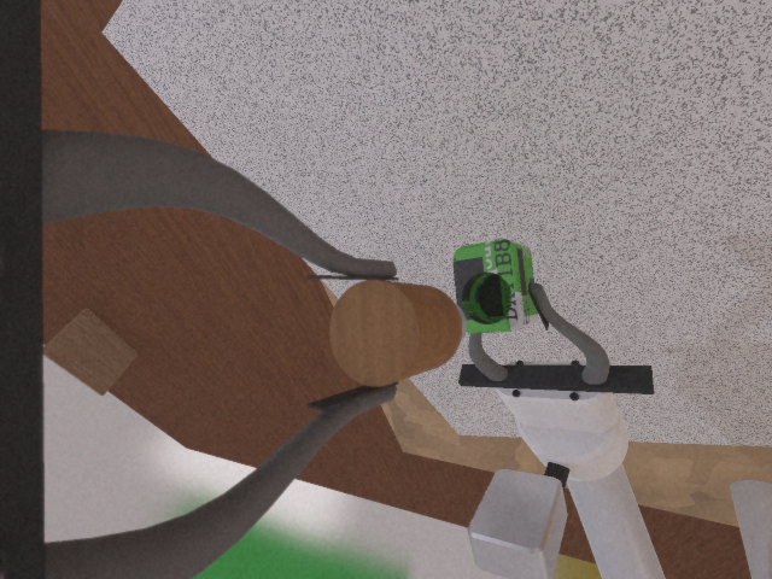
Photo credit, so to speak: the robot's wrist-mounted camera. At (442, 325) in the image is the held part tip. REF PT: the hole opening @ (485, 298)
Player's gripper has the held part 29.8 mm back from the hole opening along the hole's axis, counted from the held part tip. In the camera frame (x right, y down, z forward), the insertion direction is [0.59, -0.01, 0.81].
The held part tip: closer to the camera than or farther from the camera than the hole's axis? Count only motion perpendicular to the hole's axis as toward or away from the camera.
farther
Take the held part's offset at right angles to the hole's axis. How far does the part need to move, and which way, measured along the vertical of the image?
9 mm toward the top
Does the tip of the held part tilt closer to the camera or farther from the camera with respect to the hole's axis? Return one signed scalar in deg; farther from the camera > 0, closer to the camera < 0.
5.9
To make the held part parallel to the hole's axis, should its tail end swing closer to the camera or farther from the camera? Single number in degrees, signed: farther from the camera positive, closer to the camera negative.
5.9
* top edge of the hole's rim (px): (482, 272)
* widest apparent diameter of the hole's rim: 53 px
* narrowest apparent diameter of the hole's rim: 50 px
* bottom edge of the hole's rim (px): (489, 324)
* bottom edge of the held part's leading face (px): (445, 349)
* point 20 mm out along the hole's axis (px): (467, 299)
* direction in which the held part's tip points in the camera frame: [0.51, 0.04, 0.86]
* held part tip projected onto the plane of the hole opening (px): (472, 319)
